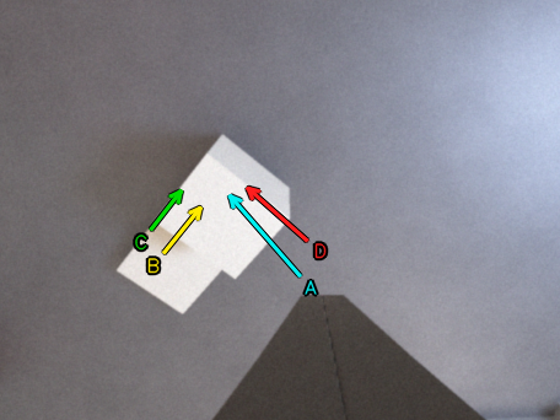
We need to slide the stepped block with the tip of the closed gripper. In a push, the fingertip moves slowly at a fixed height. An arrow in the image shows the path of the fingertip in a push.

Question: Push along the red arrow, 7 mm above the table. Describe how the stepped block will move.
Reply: It slides, and turns counterclockwise by about 30° (seen from above).
